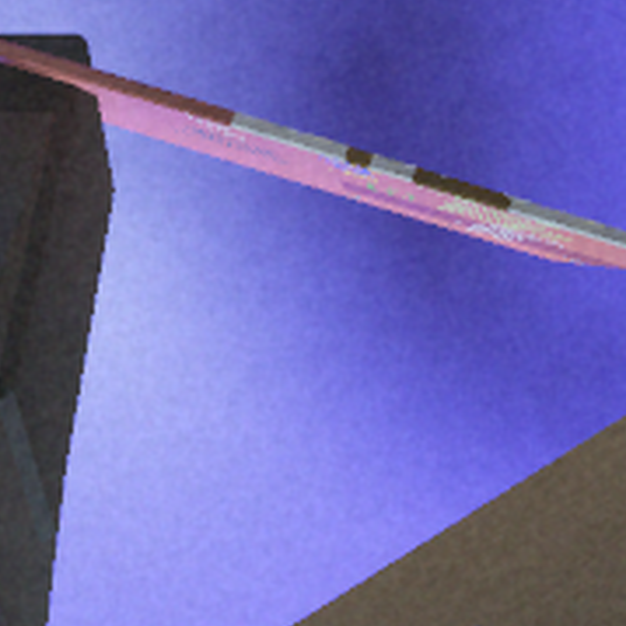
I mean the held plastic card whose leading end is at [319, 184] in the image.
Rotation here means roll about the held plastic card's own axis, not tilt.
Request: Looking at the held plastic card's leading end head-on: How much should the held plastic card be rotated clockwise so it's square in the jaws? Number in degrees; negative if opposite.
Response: 17

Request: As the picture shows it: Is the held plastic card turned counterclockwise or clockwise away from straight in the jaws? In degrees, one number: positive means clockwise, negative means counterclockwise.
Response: 17

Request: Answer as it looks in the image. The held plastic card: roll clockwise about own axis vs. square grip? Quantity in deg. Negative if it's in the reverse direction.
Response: 17

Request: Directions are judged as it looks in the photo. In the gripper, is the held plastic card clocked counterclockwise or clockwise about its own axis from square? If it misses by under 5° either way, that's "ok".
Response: Clockwise

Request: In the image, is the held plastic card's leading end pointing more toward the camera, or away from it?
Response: Away
